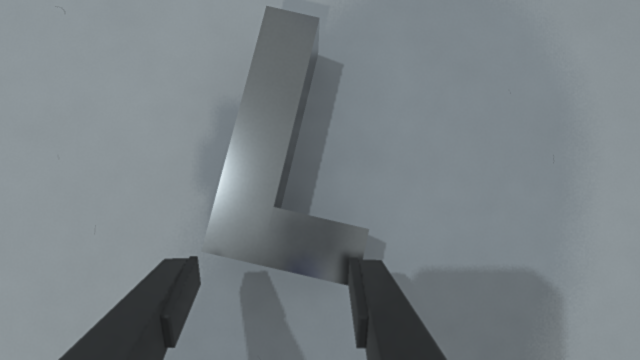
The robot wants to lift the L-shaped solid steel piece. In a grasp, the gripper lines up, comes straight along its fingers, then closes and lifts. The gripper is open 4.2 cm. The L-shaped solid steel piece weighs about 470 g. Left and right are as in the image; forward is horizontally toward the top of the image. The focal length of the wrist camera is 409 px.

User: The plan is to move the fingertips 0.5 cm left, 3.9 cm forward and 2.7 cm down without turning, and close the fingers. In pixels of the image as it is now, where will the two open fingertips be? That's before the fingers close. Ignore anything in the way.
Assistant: (210, 152) and (327, 153)

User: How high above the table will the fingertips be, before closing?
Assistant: 1.2 cm

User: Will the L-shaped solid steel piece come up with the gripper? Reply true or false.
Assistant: true

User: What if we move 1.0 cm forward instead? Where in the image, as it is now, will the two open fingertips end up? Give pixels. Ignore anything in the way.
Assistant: (201, 233) and (348, 234)

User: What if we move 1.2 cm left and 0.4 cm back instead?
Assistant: (157, 282) and (307, 283)
